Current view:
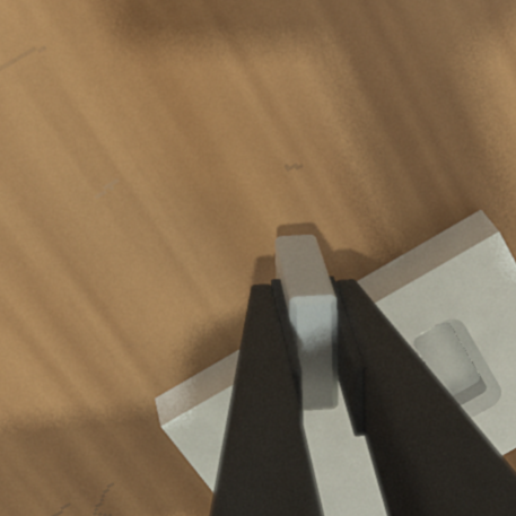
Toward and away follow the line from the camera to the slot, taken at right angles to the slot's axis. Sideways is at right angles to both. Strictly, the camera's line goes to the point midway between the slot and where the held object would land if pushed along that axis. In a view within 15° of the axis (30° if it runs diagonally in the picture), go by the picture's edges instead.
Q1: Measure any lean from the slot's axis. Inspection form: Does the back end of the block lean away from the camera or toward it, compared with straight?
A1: The back end leans 11° toward the camera.

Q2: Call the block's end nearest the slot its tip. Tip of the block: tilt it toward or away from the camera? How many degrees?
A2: Toward, 11°

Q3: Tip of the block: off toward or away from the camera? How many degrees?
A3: Away, 11°

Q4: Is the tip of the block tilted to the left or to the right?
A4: The tip is tilted to the right.

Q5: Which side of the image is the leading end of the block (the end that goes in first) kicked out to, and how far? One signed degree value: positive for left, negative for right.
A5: -3°

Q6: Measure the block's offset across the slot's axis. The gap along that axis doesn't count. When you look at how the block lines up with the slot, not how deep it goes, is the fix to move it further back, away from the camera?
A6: Yes

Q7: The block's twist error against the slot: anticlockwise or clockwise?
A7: The twist error is clockwise.

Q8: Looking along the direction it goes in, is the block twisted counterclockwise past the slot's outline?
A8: No.

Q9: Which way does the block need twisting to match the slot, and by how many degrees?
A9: Counterclockwise, 28°

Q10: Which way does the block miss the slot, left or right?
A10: left
